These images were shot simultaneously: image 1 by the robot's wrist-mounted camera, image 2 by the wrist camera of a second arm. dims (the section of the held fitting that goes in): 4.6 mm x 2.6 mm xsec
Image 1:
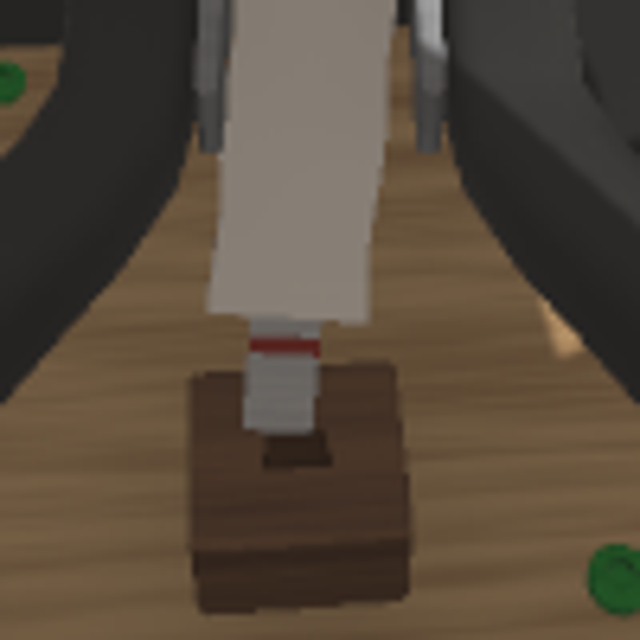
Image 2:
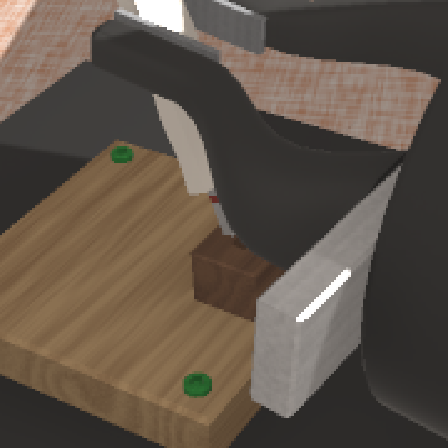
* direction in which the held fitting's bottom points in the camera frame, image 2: [0.34, 0.90, 0.27]
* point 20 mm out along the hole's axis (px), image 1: (291, 280)
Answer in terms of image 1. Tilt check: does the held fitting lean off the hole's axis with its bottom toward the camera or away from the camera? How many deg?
25° toward
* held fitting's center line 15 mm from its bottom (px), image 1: (294, 220)
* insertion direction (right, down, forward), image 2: [0.05, 0.80, 0.60]
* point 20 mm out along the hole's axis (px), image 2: (240, 138)
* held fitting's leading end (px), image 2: (236, 230)
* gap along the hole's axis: 2 mm
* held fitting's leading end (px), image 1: (277, 420)
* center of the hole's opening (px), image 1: (296, 448)
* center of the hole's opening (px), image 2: (245, 239)
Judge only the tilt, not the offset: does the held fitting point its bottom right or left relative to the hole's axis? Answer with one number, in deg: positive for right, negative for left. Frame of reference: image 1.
-6
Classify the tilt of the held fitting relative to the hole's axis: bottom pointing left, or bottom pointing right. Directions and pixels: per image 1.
left
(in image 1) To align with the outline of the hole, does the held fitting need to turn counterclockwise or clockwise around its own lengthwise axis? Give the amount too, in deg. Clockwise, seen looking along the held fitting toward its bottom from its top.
4° counterclockwise
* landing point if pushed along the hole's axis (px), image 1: (277, 438)
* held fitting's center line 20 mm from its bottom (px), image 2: (194, 118)
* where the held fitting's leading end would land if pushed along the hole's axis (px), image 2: (236, 242)
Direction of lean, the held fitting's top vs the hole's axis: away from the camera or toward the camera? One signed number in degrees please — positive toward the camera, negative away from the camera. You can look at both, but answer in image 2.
-20
